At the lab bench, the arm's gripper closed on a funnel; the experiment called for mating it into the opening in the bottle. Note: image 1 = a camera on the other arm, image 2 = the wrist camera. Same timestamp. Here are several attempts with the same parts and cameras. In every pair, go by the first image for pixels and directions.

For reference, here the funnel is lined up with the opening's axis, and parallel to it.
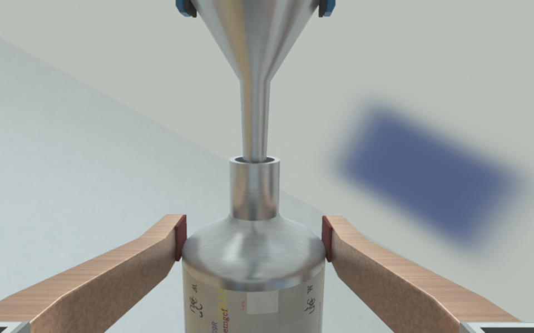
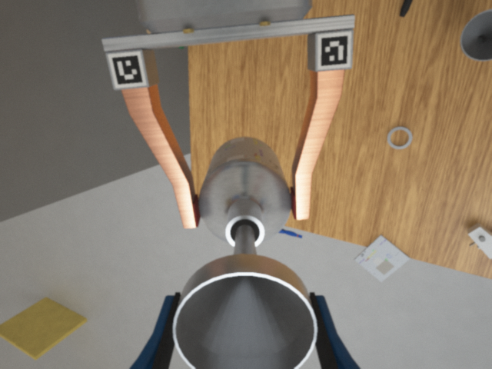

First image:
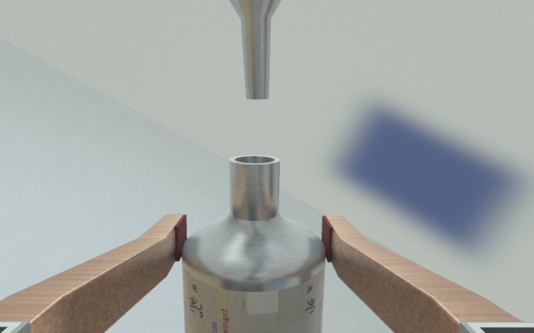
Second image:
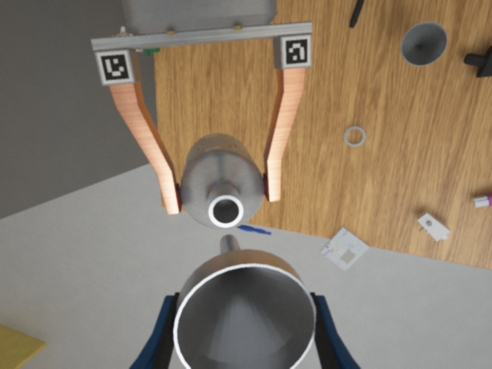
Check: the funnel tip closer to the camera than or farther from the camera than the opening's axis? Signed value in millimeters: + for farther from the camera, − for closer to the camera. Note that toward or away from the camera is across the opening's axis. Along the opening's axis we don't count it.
7
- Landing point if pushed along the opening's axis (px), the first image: [257, 156]
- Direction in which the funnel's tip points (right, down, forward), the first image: [0.01, 0.96, 0.27]

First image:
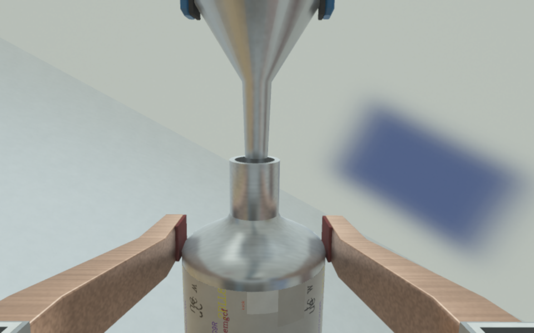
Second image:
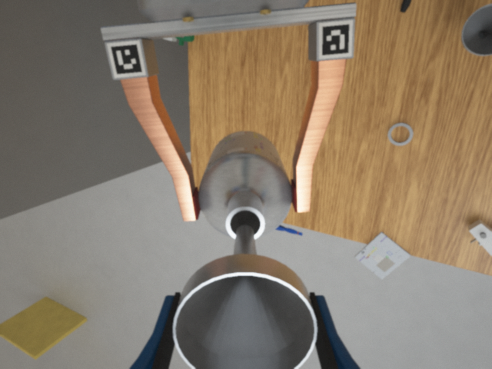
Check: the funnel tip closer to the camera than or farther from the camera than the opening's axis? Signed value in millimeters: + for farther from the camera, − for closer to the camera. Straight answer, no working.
5
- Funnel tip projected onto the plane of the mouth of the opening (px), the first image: [256, 157]
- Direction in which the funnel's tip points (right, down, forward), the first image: [-0.01, 0.98, 0.20]

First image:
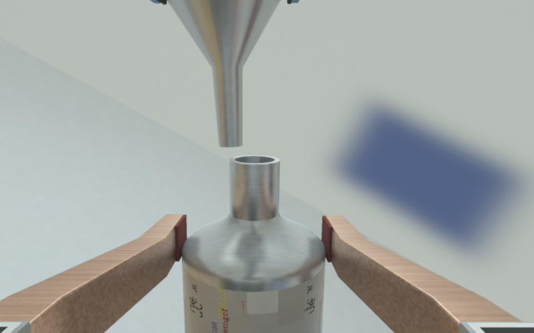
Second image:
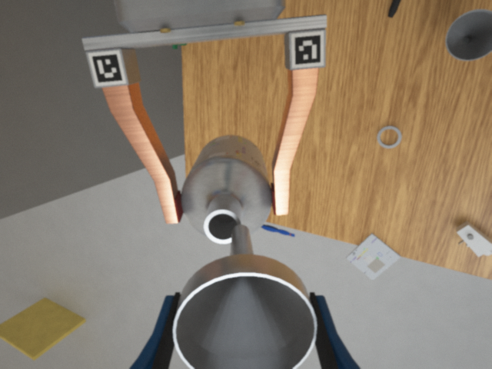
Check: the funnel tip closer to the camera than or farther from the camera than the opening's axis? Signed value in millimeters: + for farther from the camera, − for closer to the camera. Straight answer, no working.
2
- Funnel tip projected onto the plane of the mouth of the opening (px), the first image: [230, 158]
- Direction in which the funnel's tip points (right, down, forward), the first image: [0.02, 0.98, 0.19]

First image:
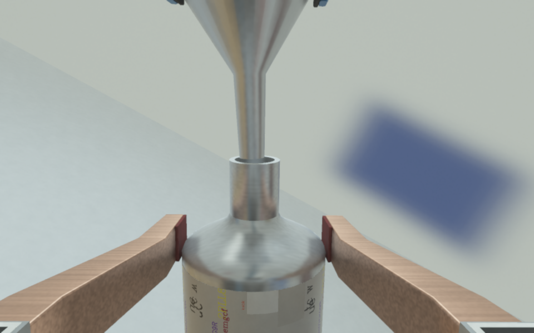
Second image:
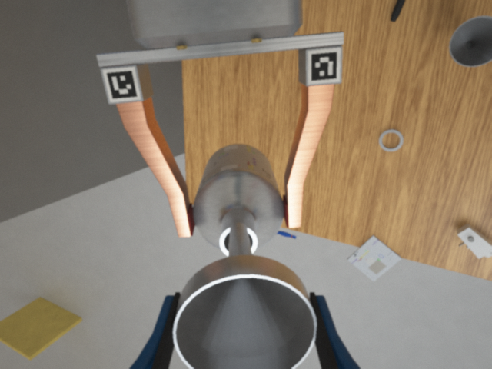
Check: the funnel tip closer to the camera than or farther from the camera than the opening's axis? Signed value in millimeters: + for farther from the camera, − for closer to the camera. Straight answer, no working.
-8
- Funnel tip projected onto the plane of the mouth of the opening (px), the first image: [251, 163]
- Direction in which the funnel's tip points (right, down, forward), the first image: [0.02, 0.98, 0.18]

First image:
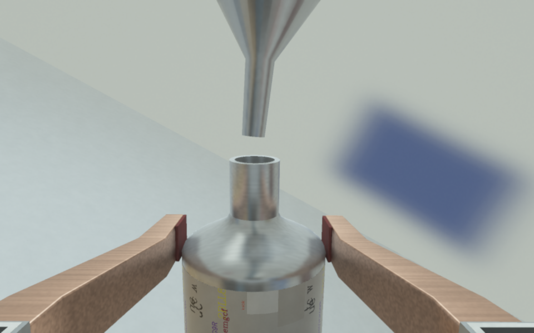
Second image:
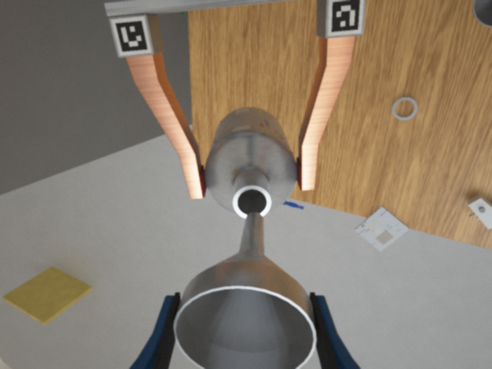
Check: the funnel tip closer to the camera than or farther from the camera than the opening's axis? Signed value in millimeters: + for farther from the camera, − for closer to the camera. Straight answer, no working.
5
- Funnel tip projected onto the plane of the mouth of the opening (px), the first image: [253, 157]
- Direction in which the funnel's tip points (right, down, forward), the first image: [-0.09, 0.99, 0.14]
